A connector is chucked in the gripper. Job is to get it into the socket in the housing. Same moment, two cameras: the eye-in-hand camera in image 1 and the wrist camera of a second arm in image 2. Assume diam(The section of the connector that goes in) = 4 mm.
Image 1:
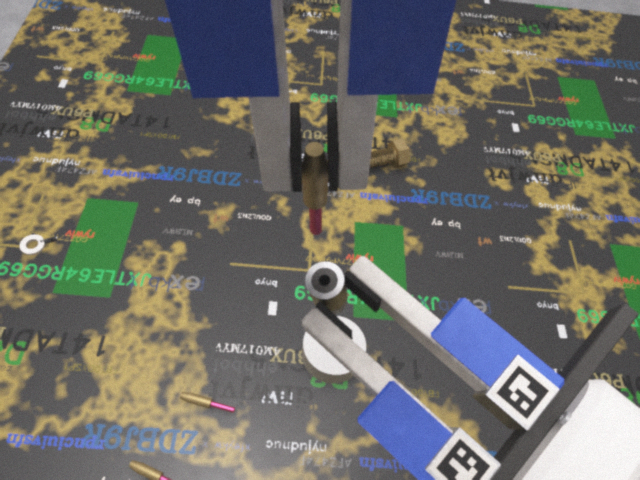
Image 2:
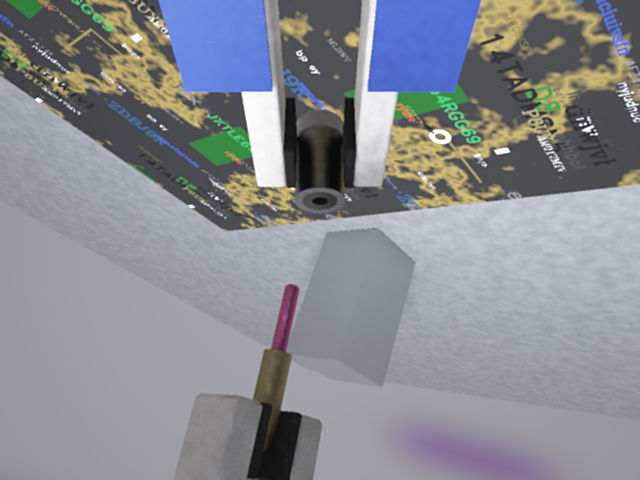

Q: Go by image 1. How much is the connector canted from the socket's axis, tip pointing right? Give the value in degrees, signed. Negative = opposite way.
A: -8

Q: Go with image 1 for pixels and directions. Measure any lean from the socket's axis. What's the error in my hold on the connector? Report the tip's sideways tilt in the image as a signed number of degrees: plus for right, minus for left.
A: -8°

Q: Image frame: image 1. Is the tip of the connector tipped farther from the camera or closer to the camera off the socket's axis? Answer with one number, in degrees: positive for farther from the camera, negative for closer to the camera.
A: -7

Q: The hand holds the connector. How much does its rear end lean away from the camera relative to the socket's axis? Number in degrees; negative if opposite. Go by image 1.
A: +7

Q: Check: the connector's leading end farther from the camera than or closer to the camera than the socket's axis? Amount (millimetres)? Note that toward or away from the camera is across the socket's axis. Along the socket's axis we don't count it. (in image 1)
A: 10.1 mm farther

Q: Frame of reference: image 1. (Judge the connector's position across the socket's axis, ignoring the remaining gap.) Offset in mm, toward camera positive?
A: -10.1 mm
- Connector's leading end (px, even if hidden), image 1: [316, 230]
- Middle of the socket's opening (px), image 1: [324, 280]
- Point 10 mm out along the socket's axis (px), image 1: [321, 271]
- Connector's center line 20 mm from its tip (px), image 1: [315, 195]
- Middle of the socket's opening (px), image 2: [319, 201]
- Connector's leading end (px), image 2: [292, 286]
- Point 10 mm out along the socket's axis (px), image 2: [319, 234]
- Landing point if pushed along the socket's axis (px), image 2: [294, 214]
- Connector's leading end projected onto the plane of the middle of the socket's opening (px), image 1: [322, 252]
